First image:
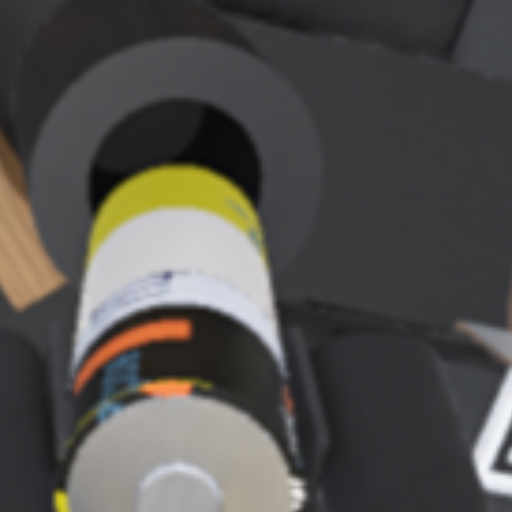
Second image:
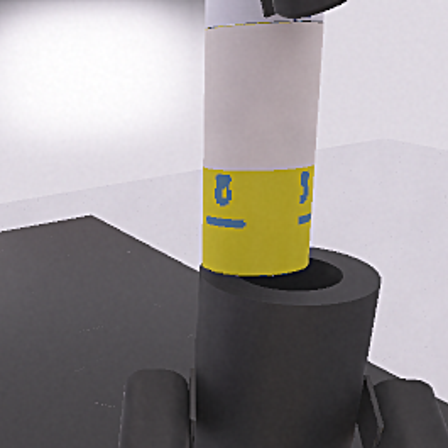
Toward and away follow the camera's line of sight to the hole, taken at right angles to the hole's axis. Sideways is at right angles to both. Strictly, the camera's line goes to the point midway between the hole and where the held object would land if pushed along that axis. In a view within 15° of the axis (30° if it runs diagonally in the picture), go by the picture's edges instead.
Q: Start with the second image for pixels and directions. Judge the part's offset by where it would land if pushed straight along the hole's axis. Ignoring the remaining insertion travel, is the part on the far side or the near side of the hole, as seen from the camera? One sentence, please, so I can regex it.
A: It is on the near side.
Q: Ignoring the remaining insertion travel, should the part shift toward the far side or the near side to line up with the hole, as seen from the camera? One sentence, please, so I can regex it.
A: It should shift toward the far side.
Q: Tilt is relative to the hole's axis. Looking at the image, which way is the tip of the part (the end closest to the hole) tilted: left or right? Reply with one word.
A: right
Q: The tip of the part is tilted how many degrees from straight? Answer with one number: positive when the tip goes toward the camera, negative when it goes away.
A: +6°
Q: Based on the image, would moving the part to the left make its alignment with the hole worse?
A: Yes
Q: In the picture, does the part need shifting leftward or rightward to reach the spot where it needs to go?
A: It needs shifting rightward.
